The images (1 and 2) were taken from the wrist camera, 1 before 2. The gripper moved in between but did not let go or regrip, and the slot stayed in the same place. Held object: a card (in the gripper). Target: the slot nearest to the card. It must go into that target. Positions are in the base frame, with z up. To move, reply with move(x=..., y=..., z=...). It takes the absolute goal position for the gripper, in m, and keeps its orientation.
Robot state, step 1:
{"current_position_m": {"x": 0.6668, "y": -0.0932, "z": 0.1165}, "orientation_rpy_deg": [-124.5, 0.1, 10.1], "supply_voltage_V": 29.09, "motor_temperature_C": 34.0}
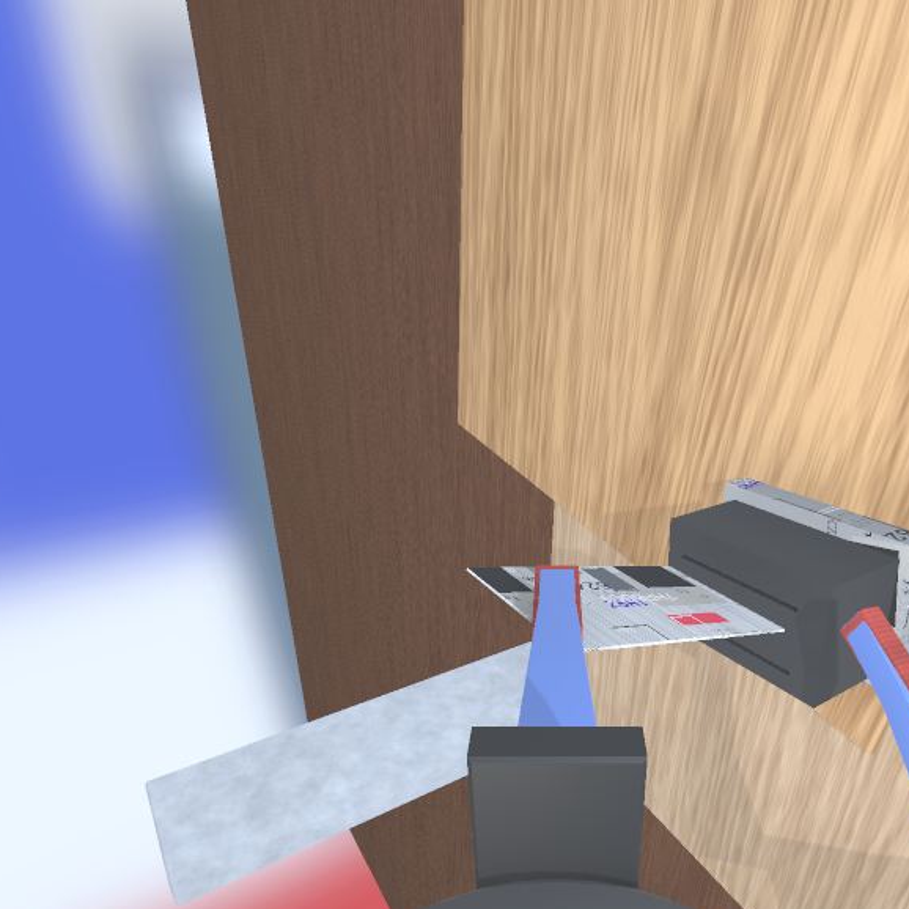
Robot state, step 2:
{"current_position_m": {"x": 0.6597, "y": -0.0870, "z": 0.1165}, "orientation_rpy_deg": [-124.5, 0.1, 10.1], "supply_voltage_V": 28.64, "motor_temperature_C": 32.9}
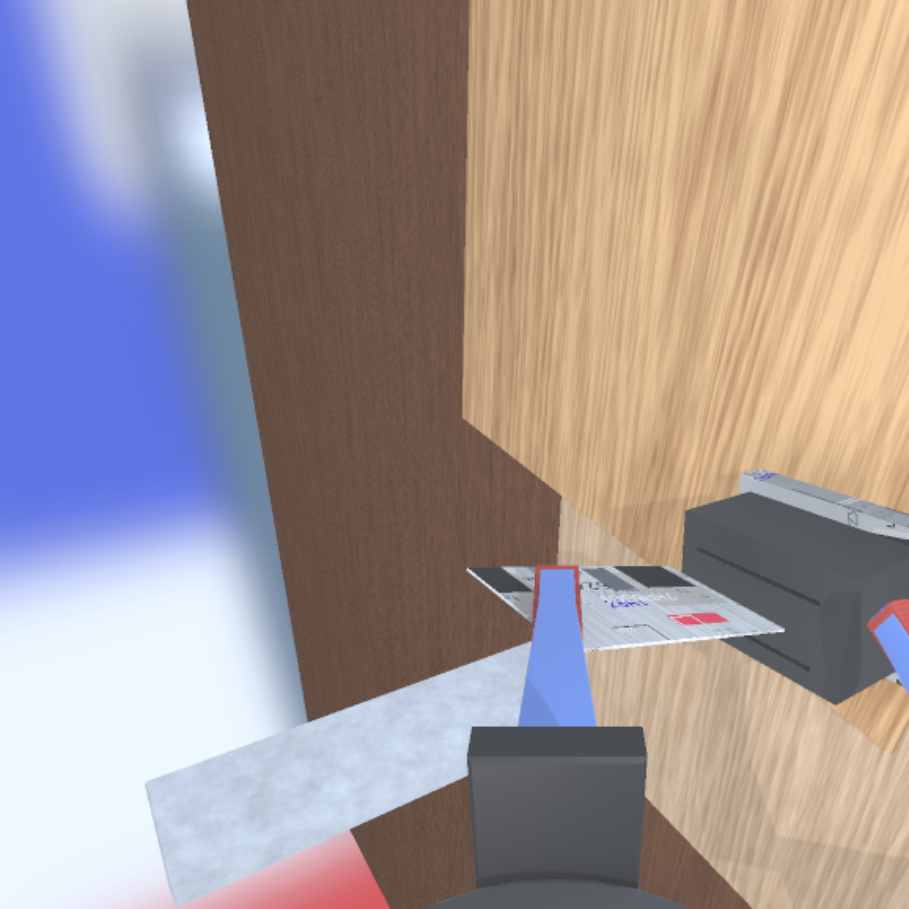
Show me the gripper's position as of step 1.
{"x": 0.6668, "y": -0.0932, "z": 0.1165}
